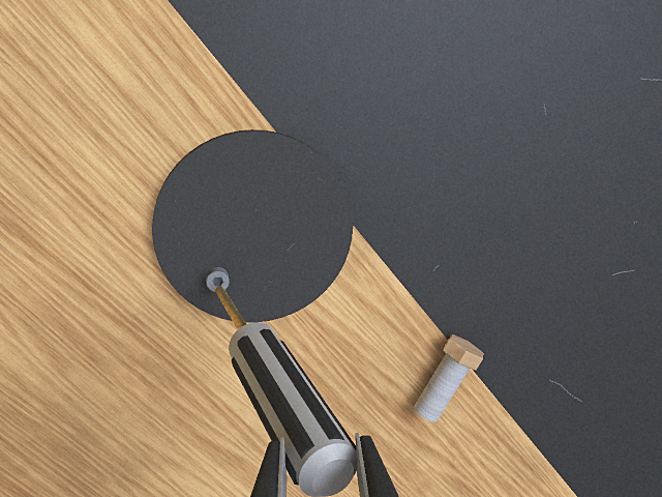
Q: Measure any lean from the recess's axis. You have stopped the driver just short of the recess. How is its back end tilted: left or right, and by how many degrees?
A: Right, 12°

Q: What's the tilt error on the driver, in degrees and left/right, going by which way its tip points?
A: 12° left

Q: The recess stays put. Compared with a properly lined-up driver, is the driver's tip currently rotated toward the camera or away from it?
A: The tip is rotated 4° toward the camera.
